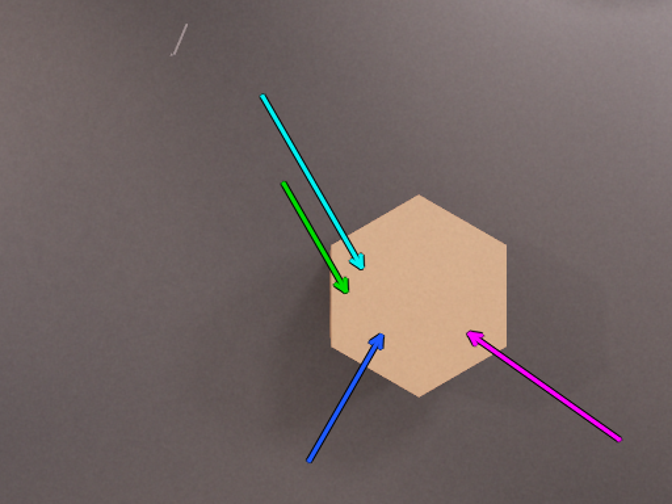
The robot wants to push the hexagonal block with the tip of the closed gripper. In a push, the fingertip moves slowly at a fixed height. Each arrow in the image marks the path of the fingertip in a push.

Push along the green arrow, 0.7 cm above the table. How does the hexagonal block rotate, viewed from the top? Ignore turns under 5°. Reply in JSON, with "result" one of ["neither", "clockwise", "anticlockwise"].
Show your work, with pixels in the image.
The push goes from (283, 183) to (345, 290).
In the image, it goes mostly down.
The center of mass is at (410, 294). Projected to the push's height, it's at (405, 294).
The push's line passes left of the center of mass.
Pushing down, left of the center of mass, turns it counterclockwise.
Answer: {"result": "anticlockwise"}
